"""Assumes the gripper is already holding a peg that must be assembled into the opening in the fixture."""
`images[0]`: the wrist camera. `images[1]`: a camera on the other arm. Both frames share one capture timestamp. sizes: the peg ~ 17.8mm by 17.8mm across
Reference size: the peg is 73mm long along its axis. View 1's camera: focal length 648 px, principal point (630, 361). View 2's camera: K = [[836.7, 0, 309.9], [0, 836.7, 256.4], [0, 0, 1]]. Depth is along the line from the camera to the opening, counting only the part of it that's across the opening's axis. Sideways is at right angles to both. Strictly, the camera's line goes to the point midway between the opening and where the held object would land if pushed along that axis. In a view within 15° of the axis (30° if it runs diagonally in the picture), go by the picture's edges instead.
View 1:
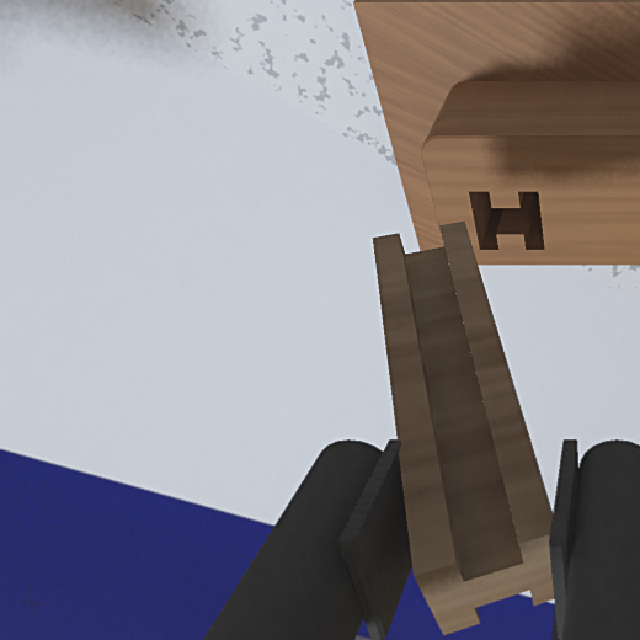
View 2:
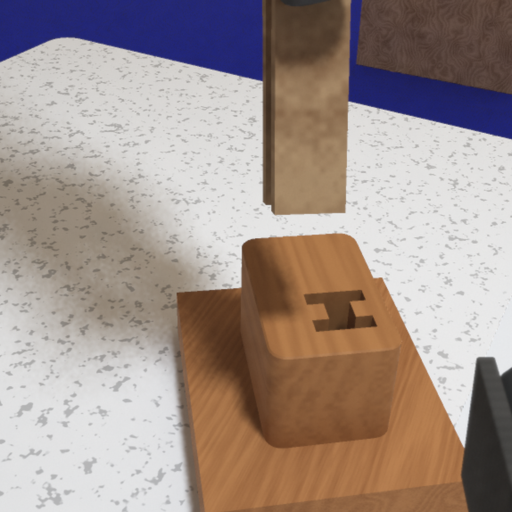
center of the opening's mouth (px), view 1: (508, 221)
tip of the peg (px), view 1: (429, 265)
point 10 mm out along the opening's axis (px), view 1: (502, 242)
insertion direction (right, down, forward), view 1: [0.00, -0.70, 0.72]
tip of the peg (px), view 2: (302, 207)
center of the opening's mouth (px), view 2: (339, 310)
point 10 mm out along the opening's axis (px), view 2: (342, 282)
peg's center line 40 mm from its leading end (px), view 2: (304, 45)
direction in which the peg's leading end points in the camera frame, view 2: [-0.01, 0.97, 0.25]
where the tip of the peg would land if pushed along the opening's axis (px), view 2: (294, 333)
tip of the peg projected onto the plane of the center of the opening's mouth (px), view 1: (465, 169)
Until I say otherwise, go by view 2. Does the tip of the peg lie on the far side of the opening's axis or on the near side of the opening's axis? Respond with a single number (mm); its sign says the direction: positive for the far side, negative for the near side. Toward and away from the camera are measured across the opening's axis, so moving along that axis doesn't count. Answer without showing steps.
-12
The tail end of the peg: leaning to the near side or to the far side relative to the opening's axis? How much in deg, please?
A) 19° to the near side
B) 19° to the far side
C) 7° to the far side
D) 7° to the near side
B
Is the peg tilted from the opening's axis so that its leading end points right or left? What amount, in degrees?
right, 4°
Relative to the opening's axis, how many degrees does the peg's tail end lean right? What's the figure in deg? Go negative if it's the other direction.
-4
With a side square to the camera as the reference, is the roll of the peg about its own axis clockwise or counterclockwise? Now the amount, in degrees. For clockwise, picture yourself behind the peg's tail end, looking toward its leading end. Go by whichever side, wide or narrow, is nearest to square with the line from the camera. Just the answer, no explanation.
counterclockwise, 12°
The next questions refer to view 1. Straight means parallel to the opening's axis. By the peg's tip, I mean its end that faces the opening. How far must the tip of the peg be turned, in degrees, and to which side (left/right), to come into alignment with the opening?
18 degrees, right
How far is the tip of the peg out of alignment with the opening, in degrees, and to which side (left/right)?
18 degrees, left
